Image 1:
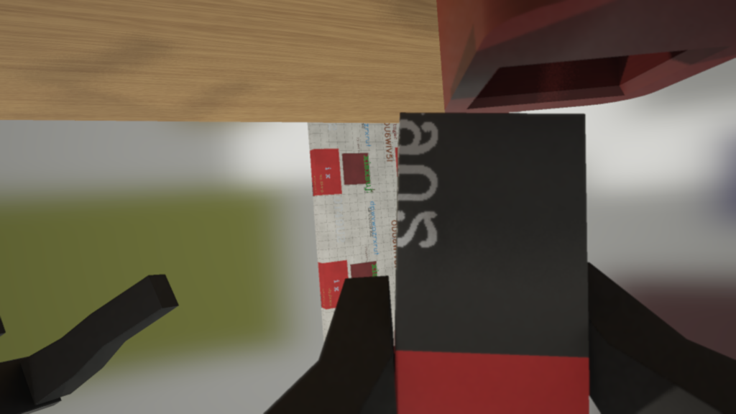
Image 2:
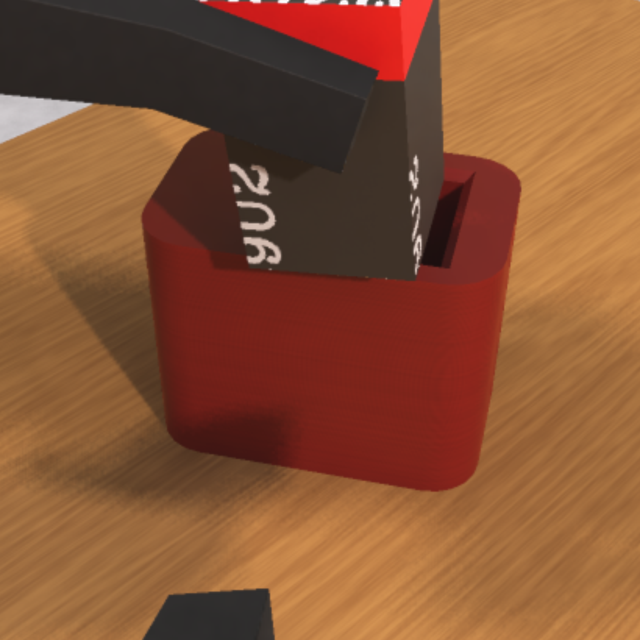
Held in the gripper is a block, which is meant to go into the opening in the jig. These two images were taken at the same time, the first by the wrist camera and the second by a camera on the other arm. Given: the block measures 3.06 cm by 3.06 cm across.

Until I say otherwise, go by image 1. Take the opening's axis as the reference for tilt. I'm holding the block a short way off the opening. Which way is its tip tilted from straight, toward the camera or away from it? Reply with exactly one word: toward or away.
away
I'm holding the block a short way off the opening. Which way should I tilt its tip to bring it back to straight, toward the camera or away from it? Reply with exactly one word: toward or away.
toward
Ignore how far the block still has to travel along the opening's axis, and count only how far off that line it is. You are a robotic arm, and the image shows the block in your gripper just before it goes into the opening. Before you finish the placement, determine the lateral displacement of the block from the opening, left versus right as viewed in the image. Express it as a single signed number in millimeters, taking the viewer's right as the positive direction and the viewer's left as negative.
-19 mm
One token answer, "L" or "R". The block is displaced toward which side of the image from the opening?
L
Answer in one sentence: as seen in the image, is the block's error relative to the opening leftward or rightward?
Its error is leftward.
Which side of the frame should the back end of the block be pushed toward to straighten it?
Right
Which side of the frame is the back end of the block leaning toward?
Left
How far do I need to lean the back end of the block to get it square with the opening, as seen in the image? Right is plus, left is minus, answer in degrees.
4°
